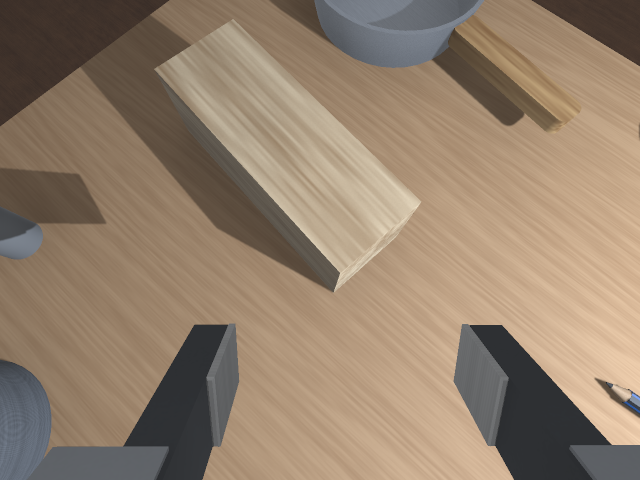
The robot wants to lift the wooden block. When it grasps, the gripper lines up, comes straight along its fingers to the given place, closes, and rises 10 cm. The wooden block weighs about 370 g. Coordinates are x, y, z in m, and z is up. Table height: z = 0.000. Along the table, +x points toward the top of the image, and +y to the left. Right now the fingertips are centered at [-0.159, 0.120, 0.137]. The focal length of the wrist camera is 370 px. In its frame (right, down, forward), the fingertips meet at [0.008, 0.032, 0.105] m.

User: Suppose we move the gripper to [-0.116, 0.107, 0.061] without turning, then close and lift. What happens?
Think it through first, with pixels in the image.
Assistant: Open fingertips: [297, 265] and [418, 266]
Their height above the table: 0.061 m
Way in: clear.
The fingers overlap it by 0.004 m from their tips.
They meet a corner or a slope.
That's too steep for friction to hold.
Answer: It slips out of the fingers as they lift.

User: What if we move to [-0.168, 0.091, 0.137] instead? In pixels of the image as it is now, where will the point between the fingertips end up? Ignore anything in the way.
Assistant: [451, 388]

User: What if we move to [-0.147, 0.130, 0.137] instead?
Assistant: [311, 309]

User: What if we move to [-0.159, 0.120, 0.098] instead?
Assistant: [338, 352]

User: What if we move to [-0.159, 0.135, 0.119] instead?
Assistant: [296, 352]

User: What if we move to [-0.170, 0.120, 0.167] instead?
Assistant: [363, 411]

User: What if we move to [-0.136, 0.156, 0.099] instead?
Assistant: [248, 293]

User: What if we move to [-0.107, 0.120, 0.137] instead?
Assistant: [344, 185]

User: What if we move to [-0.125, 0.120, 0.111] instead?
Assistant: [339, 259]
